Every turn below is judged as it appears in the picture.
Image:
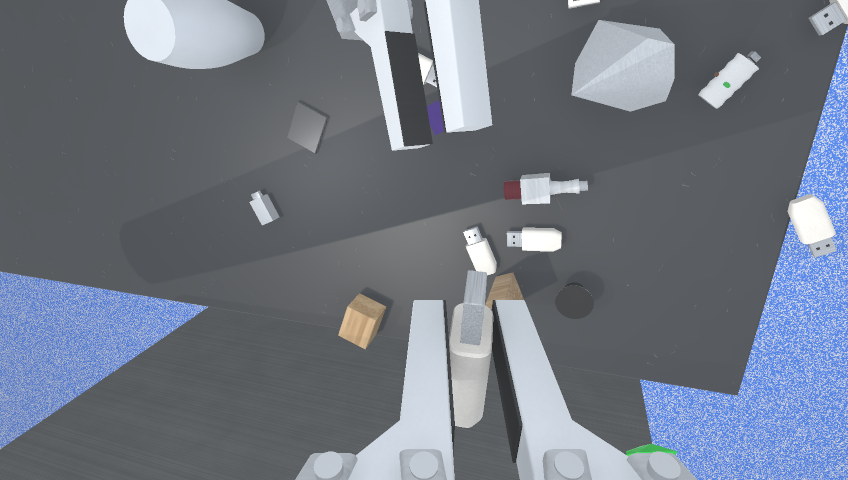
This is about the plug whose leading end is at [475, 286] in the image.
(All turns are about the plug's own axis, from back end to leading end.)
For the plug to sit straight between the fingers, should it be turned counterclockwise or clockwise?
counterclockwise
